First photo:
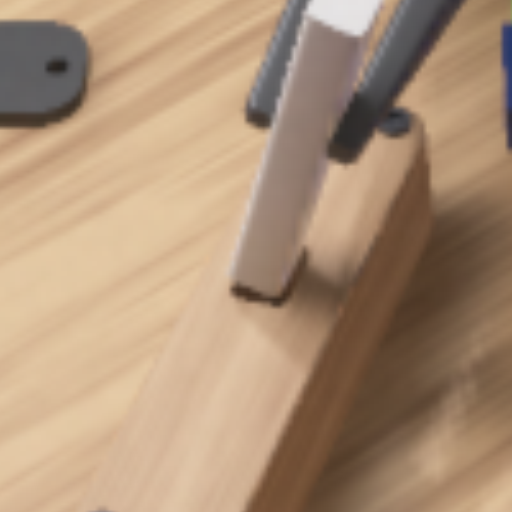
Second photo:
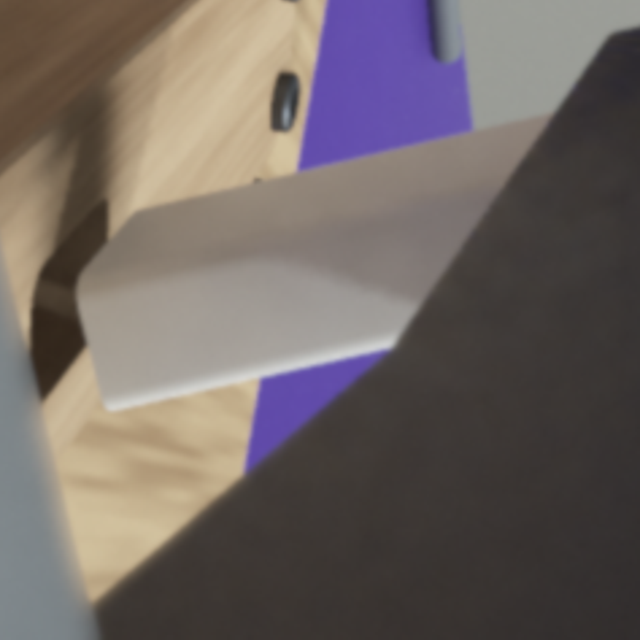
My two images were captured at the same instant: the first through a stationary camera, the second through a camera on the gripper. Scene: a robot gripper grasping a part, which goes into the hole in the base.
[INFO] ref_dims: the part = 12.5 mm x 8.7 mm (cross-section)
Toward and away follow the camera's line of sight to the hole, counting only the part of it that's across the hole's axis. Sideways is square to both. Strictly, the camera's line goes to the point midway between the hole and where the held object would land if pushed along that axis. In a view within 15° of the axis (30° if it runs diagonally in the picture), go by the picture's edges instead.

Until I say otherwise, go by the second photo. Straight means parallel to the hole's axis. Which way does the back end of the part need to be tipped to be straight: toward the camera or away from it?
The back end needs to be tipped away from the camera.
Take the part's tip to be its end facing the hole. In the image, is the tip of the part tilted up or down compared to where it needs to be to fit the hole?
down
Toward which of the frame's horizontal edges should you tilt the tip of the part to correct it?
Toward the top edge
